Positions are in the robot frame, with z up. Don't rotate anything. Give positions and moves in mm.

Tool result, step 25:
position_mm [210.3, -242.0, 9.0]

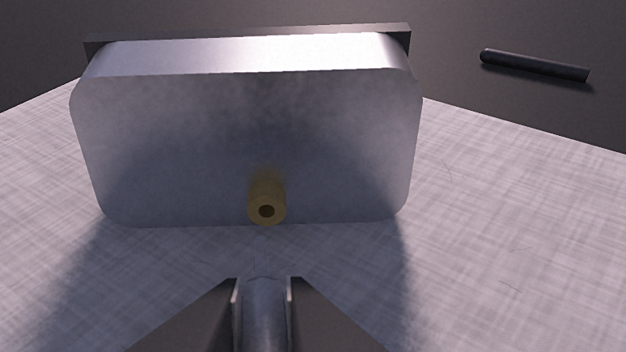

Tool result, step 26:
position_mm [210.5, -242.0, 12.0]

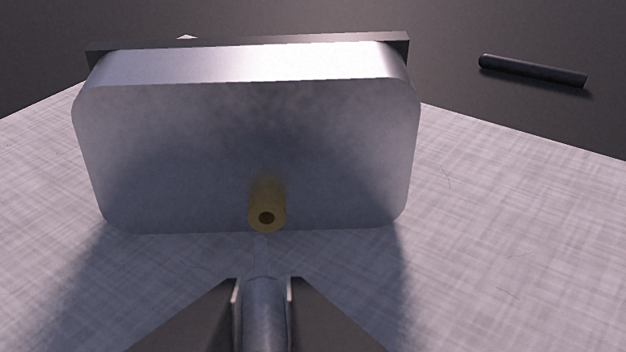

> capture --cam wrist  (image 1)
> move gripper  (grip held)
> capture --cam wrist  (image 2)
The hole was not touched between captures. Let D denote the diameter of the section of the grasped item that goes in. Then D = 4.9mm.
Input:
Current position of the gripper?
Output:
[210.5, -242.0, 12.0]
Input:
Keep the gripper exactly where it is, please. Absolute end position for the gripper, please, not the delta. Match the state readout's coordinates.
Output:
[210.5, -242.0, 12.0]
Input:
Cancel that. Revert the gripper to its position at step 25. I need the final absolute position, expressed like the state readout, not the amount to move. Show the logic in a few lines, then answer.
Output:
Now at [210.5, -242.0, 12.0]
Move by [-0.2, 0.0, -3.0]
x: 210.5 - 0.2 = 210.3
y: -242.0 + 0.0 = -242.0
z: 12.0 - 3.0 = 9.0
=> [210.3, -242.0, 9.0]
